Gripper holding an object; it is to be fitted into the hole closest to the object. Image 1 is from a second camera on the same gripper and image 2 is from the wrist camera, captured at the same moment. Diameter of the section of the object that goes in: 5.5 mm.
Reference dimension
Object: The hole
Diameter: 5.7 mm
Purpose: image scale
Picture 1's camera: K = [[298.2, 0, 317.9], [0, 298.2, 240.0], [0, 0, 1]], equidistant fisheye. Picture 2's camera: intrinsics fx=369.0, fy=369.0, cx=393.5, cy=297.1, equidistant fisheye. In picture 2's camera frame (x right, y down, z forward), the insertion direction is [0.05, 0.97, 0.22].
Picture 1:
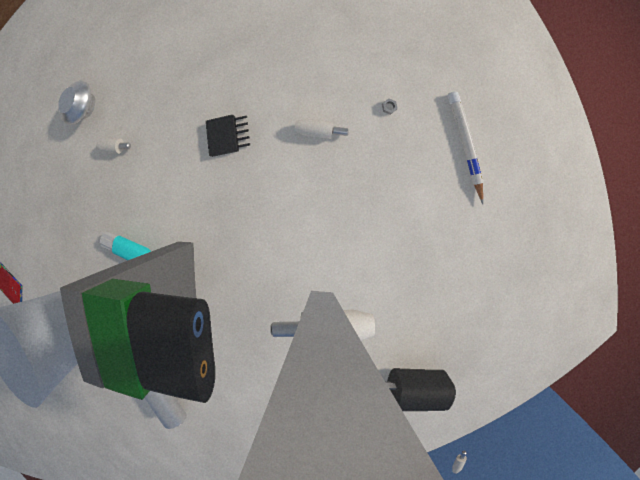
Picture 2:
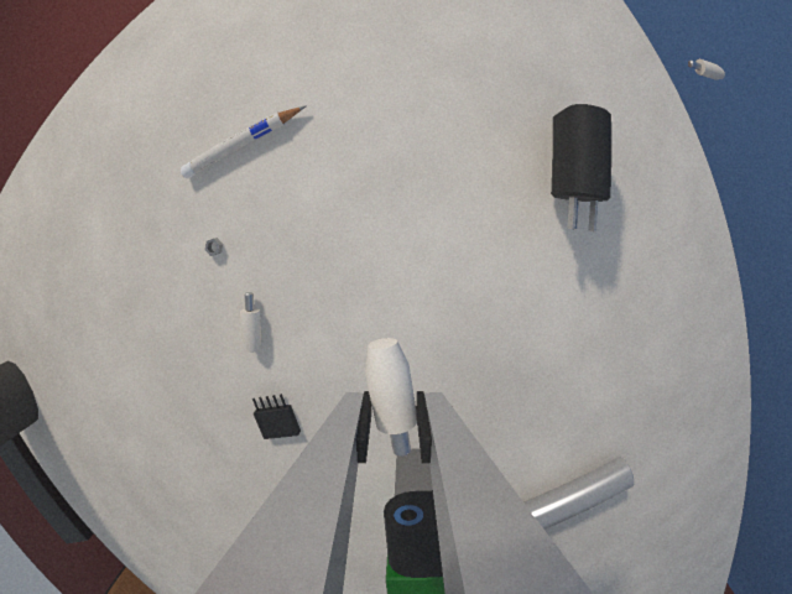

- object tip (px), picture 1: x=271, y=329
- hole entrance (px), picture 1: x=198, y=324
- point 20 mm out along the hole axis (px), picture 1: x=249, y=330
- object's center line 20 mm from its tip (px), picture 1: x=328, y=327
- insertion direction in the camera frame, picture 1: [-1.00, -0.05, 0.01]
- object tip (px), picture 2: x=402, y=452
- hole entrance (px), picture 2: x=408, y=515
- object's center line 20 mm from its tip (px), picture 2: x=392, y=395
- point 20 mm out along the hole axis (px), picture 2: x=406, y=472
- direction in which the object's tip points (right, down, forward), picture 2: [0.16, 0.96, 0.22]
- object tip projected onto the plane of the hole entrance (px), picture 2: x=405, y=515
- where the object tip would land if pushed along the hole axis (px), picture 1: x=198, y=321
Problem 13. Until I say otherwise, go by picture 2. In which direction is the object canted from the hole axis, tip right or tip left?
right
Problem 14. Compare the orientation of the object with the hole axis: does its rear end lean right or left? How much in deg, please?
6.1° left
